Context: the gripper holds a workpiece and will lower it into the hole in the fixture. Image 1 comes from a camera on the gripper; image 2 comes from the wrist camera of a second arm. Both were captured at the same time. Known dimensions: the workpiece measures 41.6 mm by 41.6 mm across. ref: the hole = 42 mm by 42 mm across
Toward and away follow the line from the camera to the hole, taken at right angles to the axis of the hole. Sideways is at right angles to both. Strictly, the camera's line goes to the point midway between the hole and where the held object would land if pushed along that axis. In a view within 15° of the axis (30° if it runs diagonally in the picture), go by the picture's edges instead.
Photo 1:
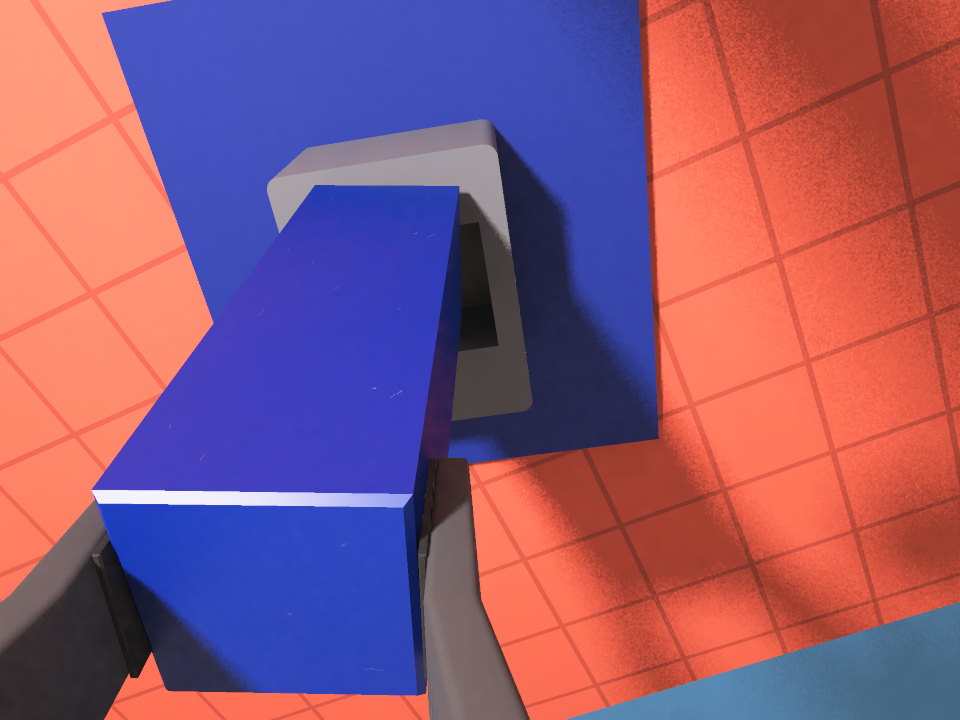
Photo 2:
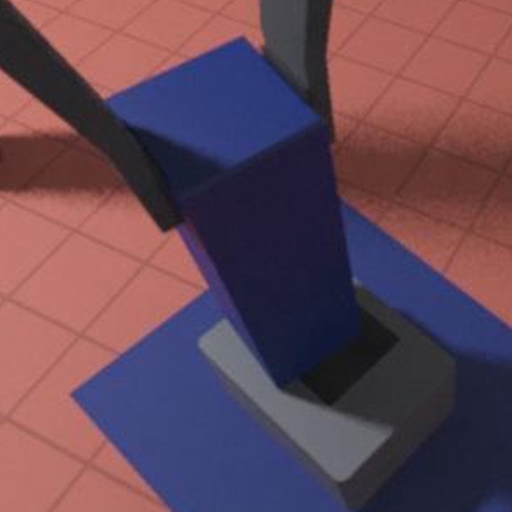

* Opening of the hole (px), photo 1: [423, 296]
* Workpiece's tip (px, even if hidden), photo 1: [392, 251]
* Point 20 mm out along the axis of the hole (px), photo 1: [418, 322]
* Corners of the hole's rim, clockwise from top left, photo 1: [342, 242], [478, 222], [498, 345], [373, 363]
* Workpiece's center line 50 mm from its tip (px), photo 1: [366, 330]
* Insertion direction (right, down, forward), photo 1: [0.00, -0.46, 0.89]
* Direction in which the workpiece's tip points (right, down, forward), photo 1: [0.02, -0.51, 0.86]
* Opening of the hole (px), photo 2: [332, 342]
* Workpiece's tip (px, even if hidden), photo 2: [294, 327]
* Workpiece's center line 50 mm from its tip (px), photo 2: [273, 268]
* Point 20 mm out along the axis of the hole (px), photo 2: [326, 319]
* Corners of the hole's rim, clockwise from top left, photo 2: [262, 345], [334, 284], [401, 339], [329, 407]
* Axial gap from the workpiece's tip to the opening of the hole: 1.8 mm
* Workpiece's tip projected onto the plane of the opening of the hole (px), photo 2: [295, 329]
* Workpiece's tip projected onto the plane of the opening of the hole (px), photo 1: [392, 249]

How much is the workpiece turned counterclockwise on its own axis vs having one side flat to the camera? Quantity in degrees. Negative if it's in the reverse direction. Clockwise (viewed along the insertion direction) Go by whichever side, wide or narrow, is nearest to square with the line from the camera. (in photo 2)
15

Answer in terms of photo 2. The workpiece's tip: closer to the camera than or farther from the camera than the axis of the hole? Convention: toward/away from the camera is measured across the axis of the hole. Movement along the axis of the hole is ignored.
Farther

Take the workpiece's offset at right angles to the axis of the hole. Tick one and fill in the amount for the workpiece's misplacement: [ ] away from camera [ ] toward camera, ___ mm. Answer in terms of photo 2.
Away from camera, 11.8 mm

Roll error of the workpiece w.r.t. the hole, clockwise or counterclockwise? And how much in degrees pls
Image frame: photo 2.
Clockwise, 9°

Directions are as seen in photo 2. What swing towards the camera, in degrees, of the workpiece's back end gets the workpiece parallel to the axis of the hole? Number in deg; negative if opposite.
-4

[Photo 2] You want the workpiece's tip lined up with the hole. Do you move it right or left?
Right

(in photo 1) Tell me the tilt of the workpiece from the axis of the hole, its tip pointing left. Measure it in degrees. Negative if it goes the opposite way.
0
